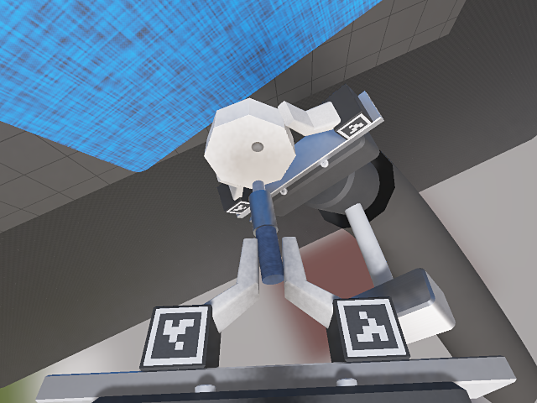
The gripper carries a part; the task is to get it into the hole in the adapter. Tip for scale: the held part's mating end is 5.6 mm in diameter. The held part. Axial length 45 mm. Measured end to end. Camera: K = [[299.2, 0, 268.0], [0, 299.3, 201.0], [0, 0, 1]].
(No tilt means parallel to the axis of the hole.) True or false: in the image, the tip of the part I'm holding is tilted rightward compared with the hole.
False
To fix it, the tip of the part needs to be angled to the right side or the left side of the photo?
It needs to be angled to the right side.
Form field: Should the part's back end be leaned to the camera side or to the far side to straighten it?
The back end should be leaned 5° to the camera side.
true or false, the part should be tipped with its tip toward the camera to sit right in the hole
false
